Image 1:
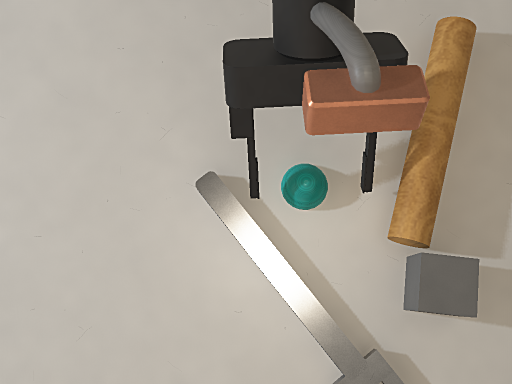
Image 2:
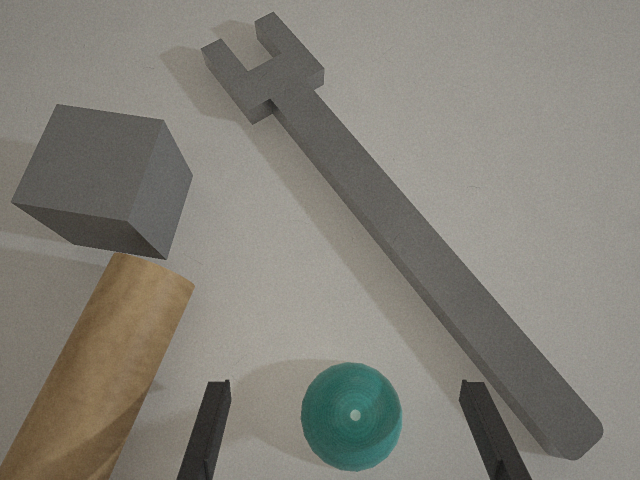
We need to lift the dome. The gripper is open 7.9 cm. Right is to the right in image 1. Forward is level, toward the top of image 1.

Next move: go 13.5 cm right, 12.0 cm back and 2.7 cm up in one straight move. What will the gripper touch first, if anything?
The rod
